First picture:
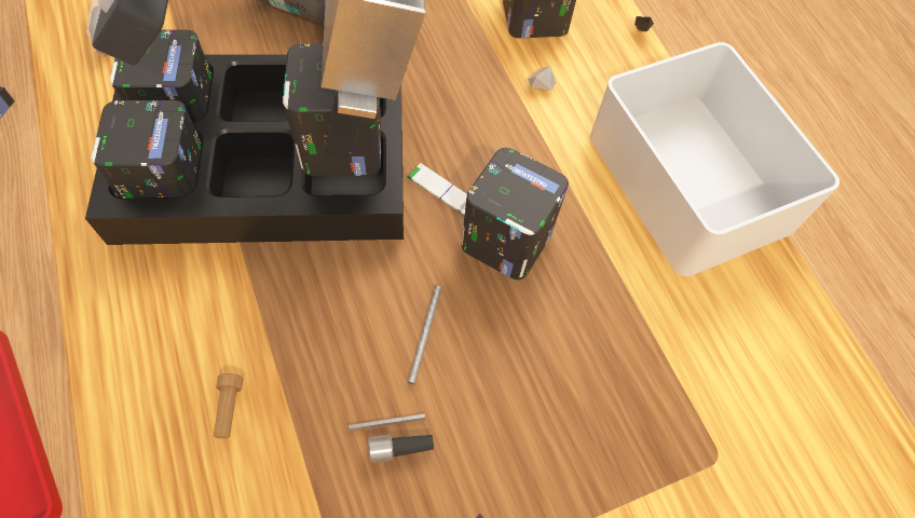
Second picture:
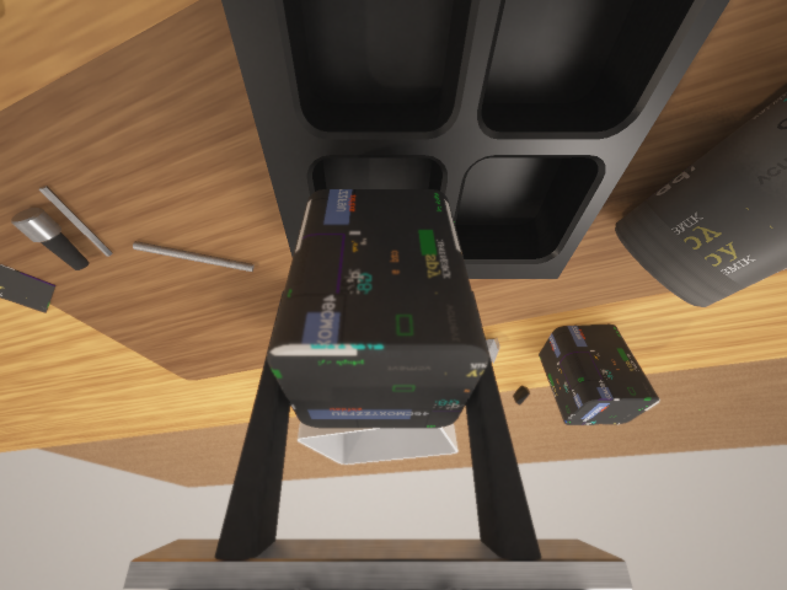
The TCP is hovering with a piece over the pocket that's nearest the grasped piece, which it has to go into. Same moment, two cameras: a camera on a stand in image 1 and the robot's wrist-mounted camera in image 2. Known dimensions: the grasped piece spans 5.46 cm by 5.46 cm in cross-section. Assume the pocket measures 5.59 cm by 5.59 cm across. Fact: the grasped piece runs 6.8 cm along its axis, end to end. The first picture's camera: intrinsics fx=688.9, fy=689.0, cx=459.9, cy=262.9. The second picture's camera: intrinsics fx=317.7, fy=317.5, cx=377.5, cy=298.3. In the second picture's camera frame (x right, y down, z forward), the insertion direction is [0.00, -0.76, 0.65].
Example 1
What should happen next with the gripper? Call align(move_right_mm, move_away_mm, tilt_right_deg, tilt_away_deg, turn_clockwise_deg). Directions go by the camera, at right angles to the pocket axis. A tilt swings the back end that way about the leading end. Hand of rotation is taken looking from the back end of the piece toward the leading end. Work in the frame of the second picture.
align(-0.2, 0.1, 0, 0, 0)
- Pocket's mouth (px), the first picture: (344, 160)
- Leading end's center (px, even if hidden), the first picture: (341, 143)
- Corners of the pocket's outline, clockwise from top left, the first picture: (307, 130), (383, 129), (383, 192), (303, 193)
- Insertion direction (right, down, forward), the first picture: [-0.05, 0.46, 0.89]
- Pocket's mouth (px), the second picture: (377, 218)
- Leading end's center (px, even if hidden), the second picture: (378, 245)
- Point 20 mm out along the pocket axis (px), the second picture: (377, 245)
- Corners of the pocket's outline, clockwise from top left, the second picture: (308, 160), (446, 160), (429, 261), (325, 261)
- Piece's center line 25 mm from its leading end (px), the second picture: (378, 288)
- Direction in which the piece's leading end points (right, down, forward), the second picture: [0.00, -0.76, 0.65]
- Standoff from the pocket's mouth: 19.9 mm
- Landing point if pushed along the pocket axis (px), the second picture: (377, 218)
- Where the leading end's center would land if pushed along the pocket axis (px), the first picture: (344, 160)

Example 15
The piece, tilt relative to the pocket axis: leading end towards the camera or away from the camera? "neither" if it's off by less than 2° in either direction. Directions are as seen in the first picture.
neither
